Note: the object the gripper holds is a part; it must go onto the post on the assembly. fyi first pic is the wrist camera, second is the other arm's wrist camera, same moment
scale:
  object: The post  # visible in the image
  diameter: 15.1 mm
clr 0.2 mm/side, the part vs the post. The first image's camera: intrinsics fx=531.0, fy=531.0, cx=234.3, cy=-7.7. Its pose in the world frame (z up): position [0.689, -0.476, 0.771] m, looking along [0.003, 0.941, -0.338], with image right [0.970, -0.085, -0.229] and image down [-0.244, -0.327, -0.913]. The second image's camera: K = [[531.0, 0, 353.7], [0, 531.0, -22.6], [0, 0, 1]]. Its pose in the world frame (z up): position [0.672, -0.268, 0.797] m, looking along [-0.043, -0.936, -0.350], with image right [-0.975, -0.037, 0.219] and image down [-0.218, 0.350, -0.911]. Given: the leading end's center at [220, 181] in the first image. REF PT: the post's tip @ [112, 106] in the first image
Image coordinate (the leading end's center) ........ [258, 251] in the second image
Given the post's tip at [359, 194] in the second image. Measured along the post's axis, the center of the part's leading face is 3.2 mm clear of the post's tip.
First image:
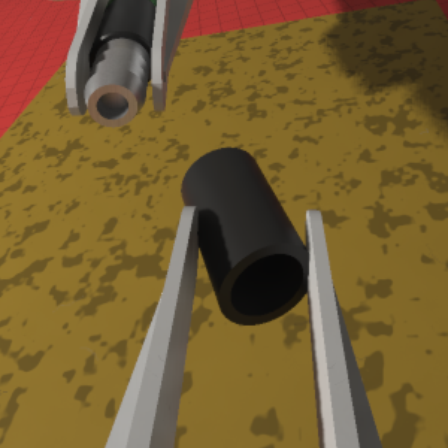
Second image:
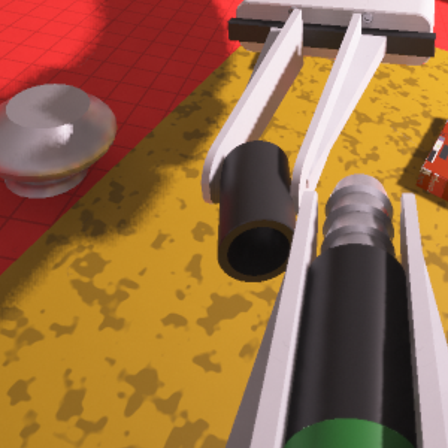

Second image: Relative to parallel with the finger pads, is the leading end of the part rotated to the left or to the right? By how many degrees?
right, 22°
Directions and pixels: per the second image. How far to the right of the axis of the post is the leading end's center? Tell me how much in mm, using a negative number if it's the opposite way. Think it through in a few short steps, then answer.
Leading end at [258, 251], post at [359, 194]
Gap along the axis ≈ 3.2 mm
Pushed straight on, it lands at [256, 262]
Its miss has a component of 91.9 px to the left
Scale that way ≈ 4.24 px/mm
Offset = 91.9 / 4.24 = 21.7 mm
Answer: -21.7
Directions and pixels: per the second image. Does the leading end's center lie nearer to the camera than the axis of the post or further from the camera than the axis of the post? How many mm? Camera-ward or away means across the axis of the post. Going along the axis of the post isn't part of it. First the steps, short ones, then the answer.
The second image: leading end at [258, 251], post at [359, 194]
The first image: leading end at [220, 181], post at [112, 106]
Let g be the gap along the axis, d the offset away from the second image's camera, and s the offset to the right in the second image
s ≈ -21.7 mm
In the second image it looks -14.1 mm out along the axis: 0.67 g - 0.74 d - 0.09 s = -14.1
In the first image it looks 13.1 mm out along the axis: 0.54 g + 0.77 d + 0.35 s = 13.1
Solving: g = 3.2 mm, d = 24.6 mm
Answer: further, 24.6 mm
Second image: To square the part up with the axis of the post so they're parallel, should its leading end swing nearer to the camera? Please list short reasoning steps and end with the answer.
Leading end at [258, 251]
30 mm back along its center line: [255, 172]
If it were straight, that would be at [279, 170]
The difference has a component of 3.6 px further from the camera
At about 2.69 px/mm, that's 3.6 / 2.69 = 1.3 mm
Its tail end leans asin(1.3 / 30) = 2° that way, so its leading end points nearer to the camera
Answer: no
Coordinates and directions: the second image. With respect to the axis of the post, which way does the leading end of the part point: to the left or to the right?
right
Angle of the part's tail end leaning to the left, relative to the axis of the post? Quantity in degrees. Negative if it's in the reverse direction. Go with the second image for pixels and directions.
+13
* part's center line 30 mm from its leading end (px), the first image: [264, 279]
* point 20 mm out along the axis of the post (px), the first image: [100, 159]
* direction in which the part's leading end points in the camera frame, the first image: [-0.32, -0.33, 0.89]
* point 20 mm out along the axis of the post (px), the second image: [361, 140]
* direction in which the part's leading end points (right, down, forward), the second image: [0.20, 0.32, -0.93]
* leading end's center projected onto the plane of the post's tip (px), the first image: [219, 173]
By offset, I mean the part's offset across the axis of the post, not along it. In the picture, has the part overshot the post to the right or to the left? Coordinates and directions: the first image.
It has overshot to the right.
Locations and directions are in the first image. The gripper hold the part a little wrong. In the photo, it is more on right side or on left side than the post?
Right side
